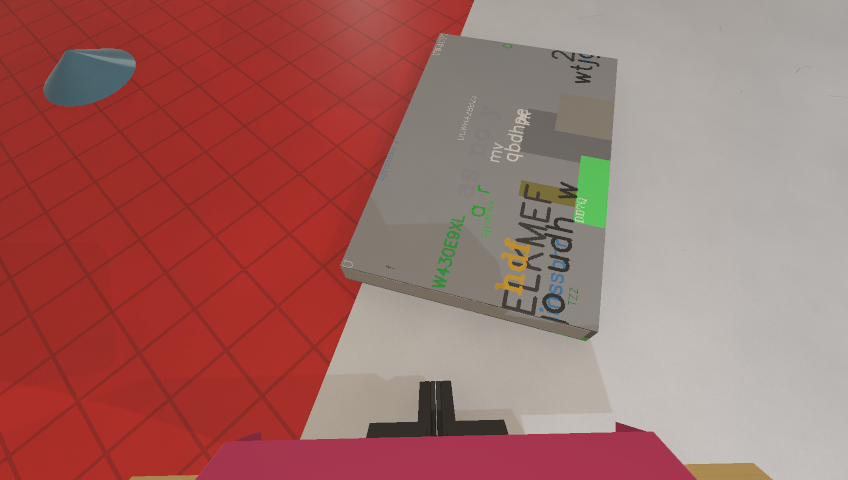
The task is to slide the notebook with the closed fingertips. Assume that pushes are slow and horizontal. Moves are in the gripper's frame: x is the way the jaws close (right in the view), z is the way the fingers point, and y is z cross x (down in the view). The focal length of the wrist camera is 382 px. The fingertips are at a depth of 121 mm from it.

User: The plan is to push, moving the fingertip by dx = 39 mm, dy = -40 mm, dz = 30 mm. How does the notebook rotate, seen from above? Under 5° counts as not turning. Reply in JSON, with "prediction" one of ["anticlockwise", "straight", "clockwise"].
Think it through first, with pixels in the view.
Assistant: The push goes from (436, 403) to (533, 258).
In the view, it goes mostly up.
The center of mass is at (498, 155).
The push's line passes right of the center of mass.
Pushing up, right of the center of mass, turns it counterclockwise.
Answer: {"prediction": "anticlockwise"}

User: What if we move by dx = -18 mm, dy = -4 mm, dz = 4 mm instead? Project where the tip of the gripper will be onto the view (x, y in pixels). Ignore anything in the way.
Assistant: (380, 385)

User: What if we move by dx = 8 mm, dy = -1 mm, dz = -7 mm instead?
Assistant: (461, 413)
